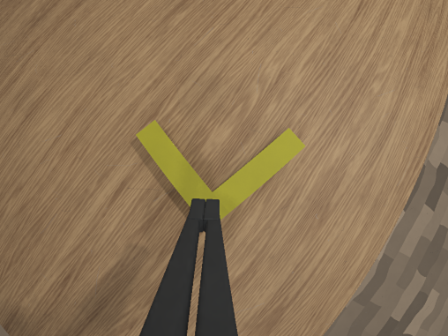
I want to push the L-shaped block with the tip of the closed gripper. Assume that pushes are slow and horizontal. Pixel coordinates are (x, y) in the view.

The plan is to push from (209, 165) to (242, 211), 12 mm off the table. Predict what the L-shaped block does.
It slides along with almost no turn.
